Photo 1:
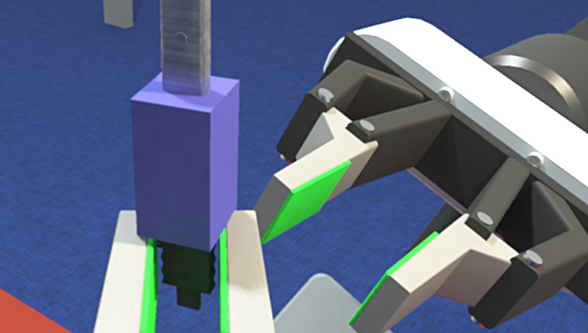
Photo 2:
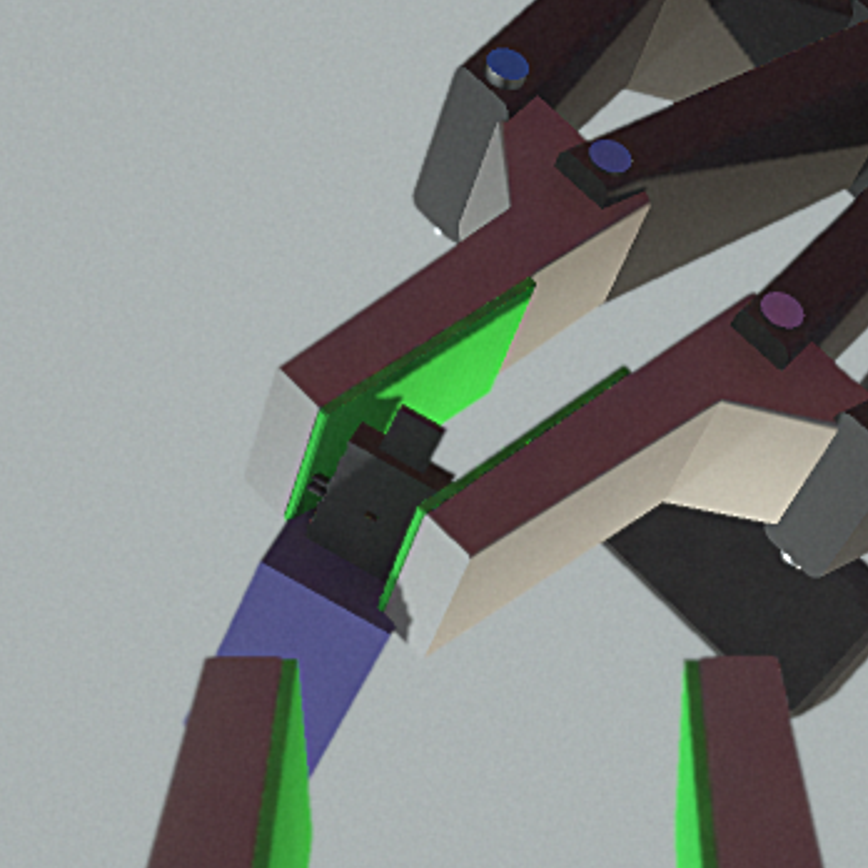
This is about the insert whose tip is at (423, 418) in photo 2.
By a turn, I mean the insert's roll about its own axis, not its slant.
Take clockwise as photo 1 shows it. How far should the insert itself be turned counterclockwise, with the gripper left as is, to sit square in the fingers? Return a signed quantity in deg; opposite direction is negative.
21
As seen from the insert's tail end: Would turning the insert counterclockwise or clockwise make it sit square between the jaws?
Counterclockwise
